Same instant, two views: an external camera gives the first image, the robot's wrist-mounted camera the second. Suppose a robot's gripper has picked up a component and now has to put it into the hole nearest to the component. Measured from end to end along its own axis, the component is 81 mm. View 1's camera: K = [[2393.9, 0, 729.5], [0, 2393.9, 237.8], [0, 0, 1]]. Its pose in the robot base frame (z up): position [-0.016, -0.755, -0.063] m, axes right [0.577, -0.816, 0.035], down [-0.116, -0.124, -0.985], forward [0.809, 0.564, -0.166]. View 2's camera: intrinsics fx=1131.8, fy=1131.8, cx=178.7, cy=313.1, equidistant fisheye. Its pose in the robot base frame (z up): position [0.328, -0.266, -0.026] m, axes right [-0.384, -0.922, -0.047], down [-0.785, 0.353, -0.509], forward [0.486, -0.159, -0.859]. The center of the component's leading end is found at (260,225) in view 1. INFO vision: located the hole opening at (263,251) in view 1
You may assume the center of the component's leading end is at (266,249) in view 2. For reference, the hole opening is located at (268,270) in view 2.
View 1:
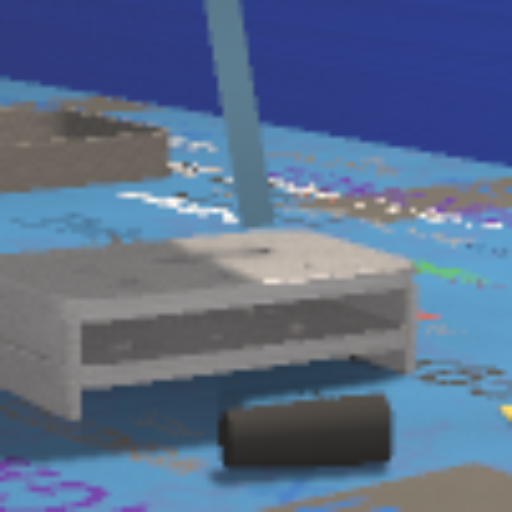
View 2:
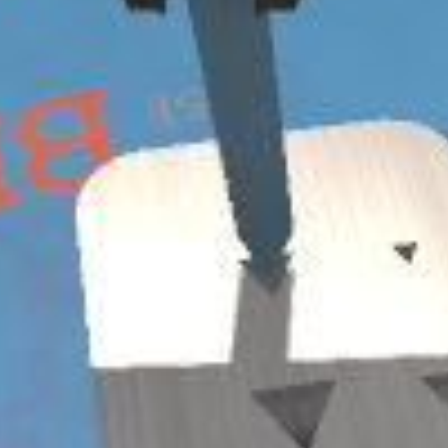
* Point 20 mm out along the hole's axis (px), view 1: (263,175)
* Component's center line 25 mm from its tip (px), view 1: (244,130)
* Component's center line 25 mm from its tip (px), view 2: (252,165)
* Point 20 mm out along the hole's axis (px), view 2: (271,193)
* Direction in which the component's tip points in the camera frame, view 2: [0.14, 0.39, 0.91]
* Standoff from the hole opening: 6.8 mm
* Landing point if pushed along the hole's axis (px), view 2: (265,274)
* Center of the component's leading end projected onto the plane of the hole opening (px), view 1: (260,251)

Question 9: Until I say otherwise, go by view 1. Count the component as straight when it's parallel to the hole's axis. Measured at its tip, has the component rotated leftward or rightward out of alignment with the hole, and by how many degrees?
Rightward, 9.1°

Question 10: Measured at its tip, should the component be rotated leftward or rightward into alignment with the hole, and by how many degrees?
Leftward, 9.1°

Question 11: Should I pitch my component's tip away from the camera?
Yes.

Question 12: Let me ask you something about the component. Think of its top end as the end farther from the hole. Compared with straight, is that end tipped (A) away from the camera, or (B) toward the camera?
A

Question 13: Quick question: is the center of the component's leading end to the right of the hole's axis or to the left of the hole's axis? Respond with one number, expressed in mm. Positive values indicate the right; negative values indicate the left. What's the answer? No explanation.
-0.8

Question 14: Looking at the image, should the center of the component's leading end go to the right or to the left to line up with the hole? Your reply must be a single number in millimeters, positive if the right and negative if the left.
0.8

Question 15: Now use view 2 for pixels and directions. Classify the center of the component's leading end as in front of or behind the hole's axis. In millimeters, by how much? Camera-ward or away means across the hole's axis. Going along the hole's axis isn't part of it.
0.8 mm in front
